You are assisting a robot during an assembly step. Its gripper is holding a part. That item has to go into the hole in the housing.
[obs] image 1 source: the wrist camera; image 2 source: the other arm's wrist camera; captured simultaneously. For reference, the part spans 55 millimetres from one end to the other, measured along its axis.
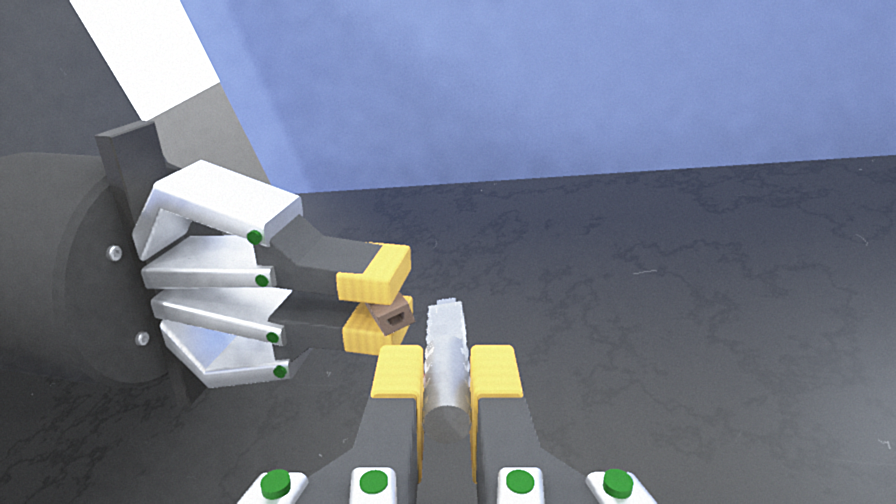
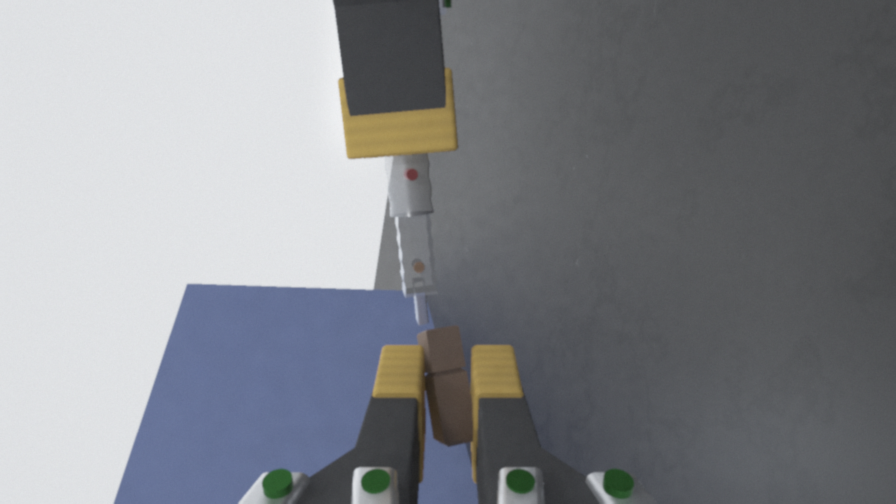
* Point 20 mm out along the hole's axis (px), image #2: (422, 245)
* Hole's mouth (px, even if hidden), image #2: (436, 329)
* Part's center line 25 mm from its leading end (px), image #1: (446, 346)

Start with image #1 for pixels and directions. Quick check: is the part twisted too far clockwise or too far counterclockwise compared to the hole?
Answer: clockwise
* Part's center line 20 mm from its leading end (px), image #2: (415, 246)
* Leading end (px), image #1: (446, 302)
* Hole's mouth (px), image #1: (396, 319)

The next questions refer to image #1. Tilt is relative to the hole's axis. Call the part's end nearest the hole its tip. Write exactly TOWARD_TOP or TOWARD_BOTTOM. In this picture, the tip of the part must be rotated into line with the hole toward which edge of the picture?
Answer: TOWARD_BOTTOM

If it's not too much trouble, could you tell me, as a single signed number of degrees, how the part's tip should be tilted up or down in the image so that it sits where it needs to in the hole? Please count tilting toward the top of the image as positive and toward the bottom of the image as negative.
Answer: -6°

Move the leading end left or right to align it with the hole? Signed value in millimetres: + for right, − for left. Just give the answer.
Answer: -15.3

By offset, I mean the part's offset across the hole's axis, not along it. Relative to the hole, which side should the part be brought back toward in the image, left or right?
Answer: Left
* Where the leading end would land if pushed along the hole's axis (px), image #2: (424, 334)
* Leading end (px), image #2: (422, 321)
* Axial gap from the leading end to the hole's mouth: 3.4 mm
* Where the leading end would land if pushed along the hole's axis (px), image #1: (443, 299)

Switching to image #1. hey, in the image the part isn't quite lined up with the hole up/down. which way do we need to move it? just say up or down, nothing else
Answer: down

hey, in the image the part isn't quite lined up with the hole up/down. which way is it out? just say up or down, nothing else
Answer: up

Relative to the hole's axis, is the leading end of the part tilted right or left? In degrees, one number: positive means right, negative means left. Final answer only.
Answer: 21

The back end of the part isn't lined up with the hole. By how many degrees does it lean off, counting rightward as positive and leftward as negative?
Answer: -21°

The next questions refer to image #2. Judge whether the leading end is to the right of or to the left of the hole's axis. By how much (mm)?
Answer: Left, 3.1 mm

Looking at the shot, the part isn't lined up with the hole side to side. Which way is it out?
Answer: Left
